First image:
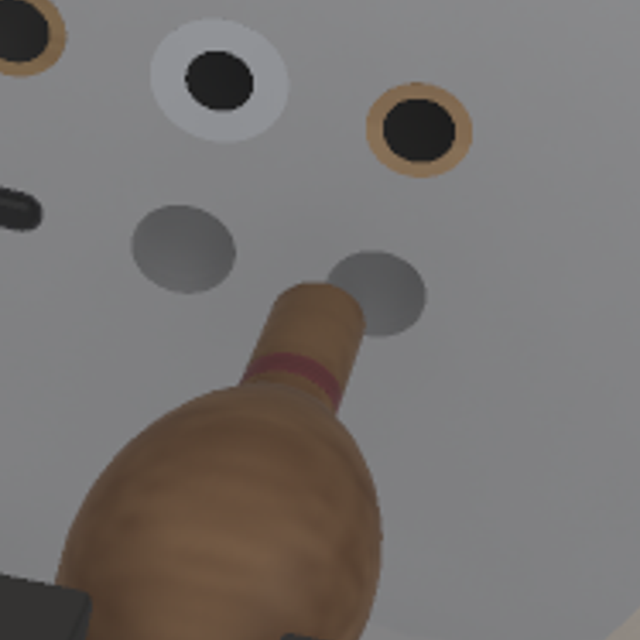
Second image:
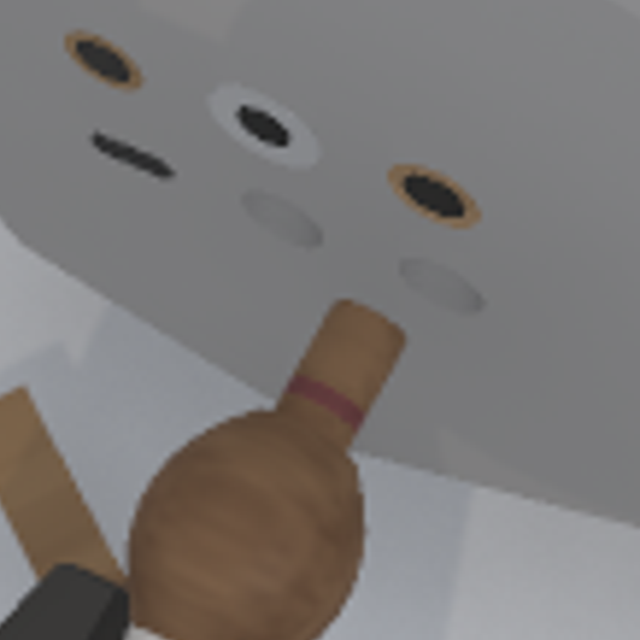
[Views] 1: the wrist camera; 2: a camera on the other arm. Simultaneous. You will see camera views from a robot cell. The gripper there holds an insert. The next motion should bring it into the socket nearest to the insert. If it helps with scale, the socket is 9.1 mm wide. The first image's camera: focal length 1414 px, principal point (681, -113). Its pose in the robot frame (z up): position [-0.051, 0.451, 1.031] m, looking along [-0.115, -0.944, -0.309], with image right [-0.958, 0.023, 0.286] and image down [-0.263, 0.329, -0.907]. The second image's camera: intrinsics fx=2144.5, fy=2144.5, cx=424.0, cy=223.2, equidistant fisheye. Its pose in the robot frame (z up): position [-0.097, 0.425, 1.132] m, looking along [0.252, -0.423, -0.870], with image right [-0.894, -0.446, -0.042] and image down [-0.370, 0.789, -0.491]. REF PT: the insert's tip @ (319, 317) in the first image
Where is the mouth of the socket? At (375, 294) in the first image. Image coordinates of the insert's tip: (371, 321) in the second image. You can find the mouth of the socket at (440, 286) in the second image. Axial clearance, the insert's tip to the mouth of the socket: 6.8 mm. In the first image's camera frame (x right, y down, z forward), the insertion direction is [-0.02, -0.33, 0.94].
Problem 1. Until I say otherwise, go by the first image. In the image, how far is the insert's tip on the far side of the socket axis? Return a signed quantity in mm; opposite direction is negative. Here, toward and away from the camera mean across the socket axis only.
-1.4
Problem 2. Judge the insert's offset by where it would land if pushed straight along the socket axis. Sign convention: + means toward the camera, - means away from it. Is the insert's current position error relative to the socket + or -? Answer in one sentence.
The error is +.
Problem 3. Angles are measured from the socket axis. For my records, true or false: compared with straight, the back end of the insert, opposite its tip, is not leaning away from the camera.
False
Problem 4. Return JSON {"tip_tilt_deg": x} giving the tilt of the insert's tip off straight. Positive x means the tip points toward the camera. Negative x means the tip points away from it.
{"tip_tilt_deg": 7}
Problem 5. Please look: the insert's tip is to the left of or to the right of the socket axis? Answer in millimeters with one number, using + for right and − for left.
-3.9
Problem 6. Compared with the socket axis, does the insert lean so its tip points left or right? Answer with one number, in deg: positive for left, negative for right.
-1
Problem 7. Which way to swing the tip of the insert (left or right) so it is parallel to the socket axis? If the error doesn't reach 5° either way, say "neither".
neither
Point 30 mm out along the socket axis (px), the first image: (296, 554)
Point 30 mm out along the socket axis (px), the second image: (292, 553)
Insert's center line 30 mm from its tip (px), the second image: (215, 600)
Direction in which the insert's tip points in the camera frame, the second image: [0.46, -0.83, 0.31]
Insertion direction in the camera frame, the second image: [0.45, -0.79, 0.42]
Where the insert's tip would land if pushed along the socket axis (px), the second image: (403, 263)
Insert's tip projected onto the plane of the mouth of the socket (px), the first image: (336, 270)
